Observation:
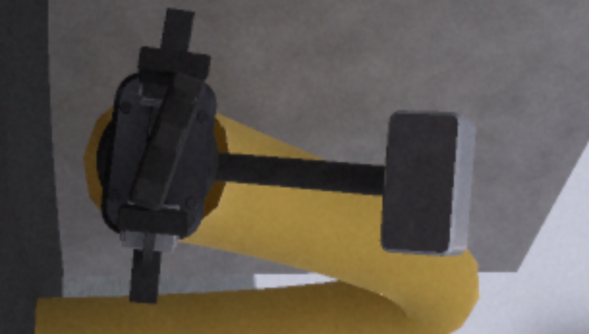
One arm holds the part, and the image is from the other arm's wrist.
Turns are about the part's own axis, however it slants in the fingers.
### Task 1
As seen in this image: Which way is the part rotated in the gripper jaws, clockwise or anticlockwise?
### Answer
Clockwise
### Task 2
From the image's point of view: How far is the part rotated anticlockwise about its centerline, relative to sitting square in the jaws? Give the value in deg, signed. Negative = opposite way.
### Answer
-13
